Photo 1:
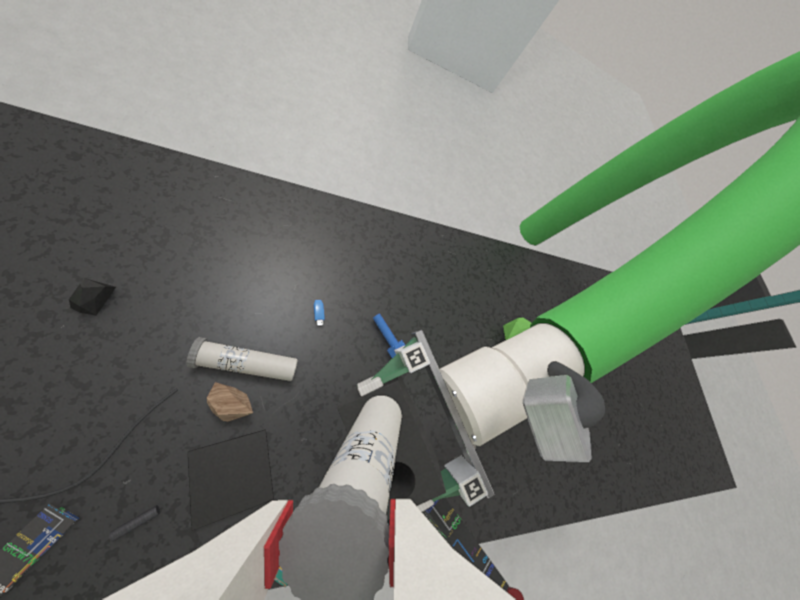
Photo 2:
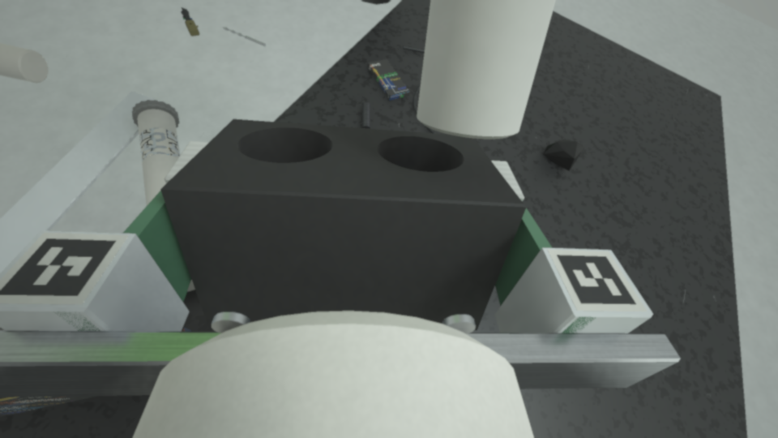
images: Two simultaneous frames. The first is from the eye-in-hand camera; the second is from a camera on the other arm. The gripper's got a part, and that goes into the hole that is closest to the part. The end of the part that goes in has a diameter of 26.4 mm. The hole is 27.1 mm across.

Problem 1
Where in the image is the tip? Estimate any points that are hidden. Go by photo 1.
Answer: (381, 415)
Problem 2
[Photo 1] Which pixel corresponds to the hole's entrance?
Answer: (373, 426)
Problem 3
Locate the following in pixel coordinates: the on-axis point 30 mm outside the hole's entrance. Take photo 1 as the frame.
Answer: (368, 445)
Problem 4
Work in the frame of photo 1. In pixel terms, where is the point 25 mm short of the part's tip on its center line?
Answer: (376, 431)
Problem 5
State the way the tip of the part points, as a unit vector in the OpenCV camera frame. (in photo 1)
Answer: [0.07, 0.02, 1.00]
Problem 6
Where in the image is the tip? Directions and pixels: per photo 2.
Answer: (466, 125)
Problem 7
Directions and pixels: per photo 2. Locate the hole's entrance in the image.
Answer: (420, 152)
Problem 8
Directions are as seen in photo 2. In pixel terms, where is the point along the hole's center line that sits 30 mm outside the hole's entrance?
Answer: (438, 43)
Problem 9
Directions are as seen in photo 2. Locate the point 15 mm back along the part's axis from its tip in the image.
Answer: (478, 62)
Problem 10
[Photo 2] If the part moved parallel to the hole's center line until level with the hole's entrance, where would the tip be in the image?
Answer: (455, 169)
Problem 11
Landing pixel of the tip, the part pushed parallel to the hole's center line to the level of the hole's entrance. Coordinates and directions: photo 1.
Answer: (382, 409)
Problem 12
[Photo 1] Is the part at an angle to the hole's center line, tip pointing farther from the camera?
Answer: No
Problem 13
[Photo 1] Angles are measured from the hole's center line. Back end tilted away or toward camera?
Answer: away
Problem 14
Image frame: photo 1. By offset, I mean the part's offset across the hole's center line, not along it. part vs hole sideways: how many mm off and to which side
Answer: 3.9 mm, right
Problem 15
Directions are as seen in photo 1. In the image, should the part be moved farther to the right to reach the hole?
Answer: No
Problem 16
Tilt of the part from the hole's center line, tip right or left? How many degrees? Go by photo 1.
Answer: 3° right
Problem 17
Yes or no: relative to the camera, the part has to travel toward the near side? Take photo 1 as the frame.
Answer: No
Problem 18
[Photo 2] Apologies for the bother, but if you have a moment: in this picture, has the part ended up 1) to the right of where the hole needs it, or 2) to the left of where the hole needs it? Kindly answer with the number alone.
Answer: 1
